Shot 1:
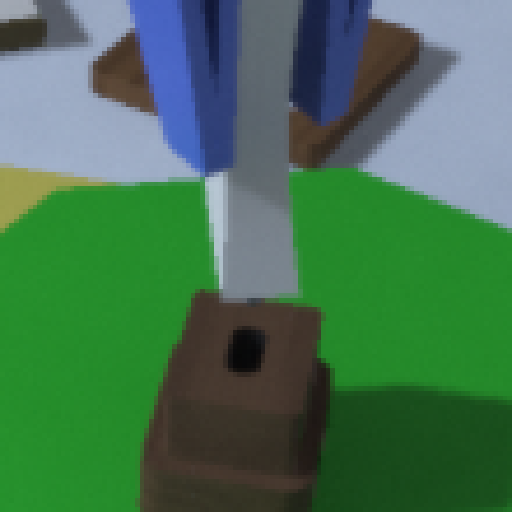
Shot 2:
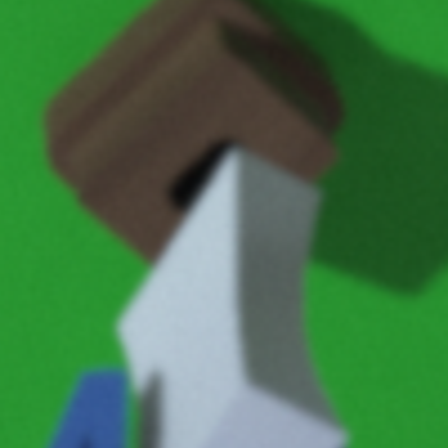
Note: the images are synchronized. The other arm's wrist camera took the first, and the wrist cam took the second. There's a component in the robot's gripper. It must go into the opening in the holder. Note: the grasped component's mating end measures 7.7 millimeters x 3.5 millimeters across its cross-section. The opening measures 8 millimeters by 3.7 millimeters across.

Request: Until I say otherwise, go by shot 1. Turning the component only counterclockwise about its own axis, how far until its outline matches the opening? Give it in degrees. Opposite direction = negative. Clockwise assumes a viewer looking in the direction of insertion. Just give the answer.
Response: -15
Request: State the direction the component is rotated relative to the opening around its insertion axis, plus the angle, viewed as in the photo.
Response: counterclockwise, 15°
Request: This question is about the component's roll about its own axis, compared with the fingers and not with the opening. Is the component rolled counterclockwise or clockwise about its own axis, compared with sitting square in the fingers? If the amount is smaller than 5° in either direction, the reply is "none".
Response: Clockwise
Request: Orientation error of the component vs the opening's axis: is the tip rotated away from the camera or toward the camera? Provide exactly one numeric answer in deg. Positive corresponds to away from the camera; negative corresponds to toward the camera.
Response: 4
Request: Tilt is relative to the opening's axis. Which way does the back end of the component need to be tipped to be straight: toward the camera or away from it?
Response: The back end needs to be tipped away from the camera.
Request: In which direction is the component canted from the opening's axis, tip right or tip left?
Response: Right
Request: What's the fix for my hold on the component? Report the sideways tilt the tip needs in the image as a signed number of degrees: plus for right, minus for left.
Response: -5°
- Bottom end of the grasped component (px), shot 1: (251, 294)
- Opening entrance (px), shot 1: (246, 350)
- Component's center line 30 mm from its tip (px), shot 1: (249, 45)
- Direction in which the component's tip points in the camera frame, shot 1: [0.03, 0.73, 0.69]
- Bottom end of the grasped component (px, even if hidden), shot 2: (217, 216)
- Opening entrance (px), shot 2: (207, 176)
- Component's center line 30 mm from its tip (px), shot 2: (221, 419)
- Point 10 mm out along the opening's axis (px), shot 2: (221, 231)
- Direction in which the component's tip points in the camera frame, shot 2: [0.00, -0.35, 0.94]
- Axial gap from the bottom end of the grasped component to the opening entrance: 7.3 mm
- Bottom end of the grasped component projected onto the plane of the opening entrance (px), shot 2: (207, 176)
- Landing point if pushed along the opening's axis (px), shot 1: (246, 350)
